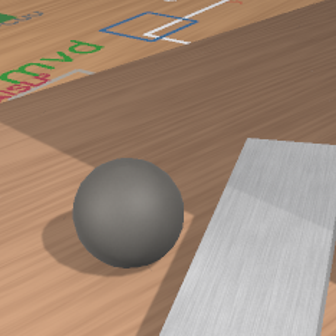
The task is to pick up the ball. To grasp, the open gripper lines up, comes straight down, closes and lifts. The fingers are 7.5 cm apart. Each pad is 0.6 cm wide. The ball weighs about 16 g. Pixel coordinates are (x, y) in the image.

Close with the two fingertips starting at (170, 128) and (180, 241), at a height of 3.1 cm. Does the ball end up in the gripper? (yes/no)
no
